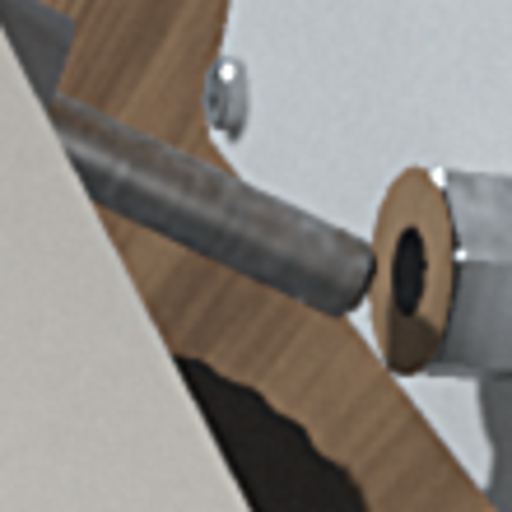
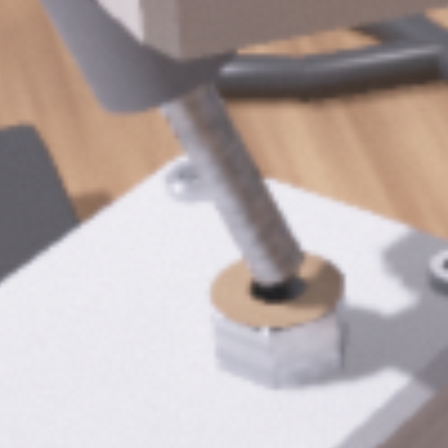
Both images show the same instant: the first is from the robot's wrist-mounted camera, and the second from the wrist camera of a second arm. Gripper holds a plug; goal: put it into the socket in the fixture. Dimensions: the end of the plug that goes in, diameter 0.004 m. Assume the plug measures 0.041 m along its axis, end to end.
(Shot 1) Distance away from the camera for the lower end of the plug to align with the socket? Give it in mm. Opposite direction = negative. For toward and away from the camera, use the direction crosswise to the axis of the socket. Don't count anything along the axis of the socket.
-1
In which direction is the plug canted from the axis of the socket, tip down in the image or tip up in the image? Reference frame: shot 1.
Down
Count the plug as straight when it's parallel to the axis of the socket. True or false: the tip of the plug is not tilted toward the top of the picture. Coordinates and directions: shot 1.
True
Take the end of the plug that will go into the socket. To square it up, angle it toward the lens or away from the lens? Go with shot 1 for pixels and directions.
Away from the lens
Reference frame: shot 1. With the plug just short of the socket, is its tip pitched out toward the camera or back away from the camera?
Out toward the camera
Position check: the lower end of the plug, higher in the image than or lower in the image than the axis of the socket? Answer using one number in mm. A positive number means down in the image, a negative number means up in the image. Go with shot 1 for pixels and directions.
1
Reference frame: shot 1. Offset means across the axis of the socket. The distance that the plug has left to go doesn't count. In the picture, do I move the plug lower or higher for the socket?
Move it higher in the picture.
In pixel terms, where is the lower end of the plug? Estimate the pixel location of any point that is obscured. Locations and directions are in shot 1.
[362, 285]
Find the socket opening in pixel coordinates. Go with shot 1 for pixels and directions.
[409, 271]
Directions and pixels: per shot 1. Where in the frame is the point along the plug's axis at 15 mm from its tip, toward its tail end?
[78, 148]
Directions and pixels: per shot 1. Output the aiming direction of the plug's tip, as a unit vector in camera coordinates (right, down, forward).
[0.90, 0.44, 0.05]
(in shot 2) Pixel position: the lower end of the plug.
[283, 272]
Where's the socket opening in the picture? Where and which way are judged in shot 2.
[277, 288]
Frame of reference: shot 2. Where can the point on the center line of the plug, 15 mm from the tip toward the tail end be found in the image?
[189, 102]
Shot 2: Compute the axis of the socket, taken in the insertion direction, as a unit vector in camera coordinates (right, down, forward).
[0.07, 0.83, 0.56]
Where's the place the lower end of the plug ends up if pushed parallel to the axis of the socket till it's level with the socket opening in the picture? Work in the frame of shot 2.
[285, 295]
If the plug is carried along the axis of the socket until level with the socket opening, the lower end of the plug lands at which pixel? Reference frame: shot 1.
[401, 288]
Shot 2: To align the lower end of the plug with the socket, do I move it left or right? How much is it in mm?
Left, 1 mm
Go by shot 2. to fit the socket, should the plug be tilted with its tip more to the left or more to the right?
left
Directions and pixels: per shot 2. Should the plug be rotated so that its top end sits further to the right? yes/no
yes
